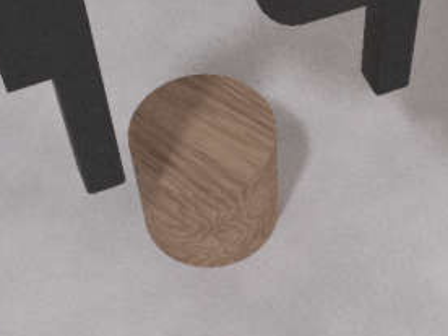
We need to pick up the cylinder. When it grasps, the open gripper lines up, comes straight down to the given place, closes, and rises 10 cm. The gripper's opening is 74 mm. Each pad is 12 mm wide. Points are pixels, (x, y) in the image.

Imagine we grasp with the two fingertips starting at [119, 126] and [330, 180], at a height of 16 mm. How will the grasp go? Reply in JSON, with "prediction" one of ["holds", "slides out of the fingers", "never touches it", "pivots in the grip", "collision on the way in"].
{"prediction": "holds"}
